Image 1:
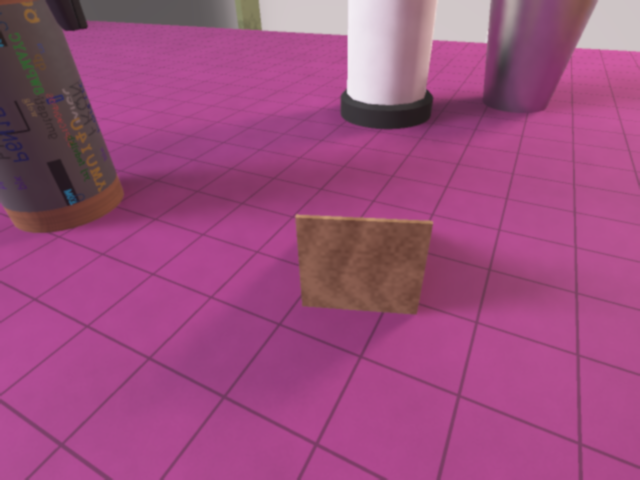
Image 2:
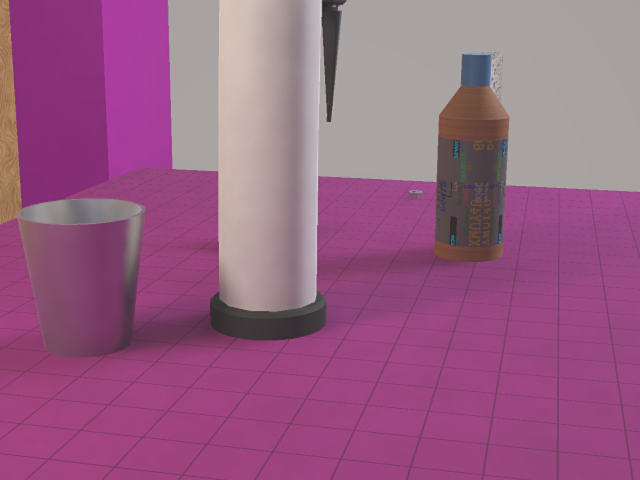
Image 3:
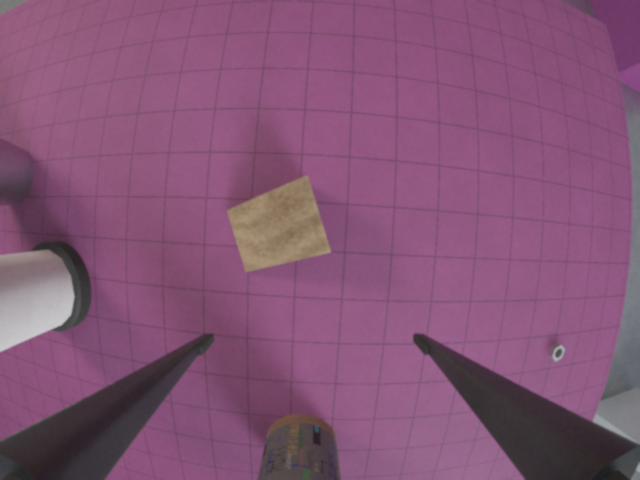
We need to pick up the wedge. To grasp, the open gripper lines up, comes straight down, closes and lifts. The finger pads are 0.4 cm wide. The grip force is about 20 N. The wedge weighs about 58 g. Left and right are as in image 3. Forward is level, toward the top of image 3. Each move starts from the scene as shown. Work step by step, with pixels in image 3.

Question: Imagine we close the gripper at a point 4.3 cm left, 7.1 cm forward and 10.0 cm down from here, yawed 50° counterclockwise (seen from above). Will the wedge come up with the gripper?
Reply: Open fingertips: [218, 247] and [297, 153]
Their height above the table: 1.8 cm
Way in: clear.
The fingers overlap it by 0.8 cm from their tips.
They meet a corner or a slope.
That's too steep for friction to hold.
Answer: No

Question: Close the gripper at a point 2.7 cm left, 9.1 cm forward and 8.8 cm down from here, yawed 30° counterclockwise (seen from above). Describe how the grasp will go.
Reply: Open fingertips: [220, 204] and [332, 140]
Their height above the table: 3.0 cm
Way in: clear.
Between the pads: nothing. They close 0.9 cm to the side of it.
Answer: The fingers miss it, and close on air.
